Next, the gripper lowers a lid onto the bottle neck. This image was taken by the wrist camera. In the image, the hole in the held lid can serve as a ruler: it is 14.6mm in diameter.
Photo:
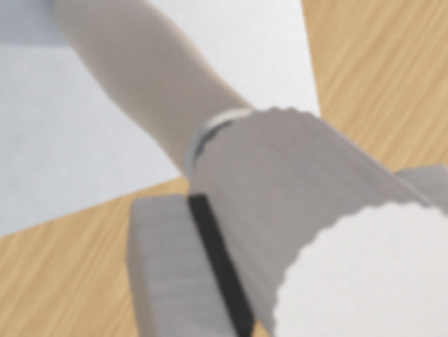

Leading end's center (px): (268, 187)
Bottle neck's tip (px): (234, 158)
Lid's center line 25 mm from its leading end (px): (355, 278)
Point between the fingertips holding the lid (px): (283, 215)
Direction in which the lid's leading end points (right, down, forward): [-0.12, -0.45, 0.88]
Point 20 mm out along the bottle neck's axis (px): (290, 218)
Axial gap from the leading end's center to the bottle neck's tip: 10.8 mm
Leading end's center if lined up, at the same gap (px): (262, 188)
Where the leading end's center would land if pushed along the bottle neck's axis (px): (239, 157)
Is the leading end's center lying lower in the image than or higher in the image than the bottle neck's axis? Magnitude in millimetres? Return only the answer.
Higher, 0.1 mm
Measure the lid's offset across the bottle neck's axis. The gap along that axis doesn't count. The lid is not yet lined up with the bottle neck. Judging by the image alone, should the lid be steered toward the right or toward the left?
Toward the left
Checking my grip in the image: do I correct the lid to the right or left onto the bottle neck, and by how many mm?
Left, 0.7 mm
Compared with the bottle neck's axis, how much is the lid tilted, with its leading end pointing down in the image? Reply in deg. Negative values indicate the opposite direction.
0
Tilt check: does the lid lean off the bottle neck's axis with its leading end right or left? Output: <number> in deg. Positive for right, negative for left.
0
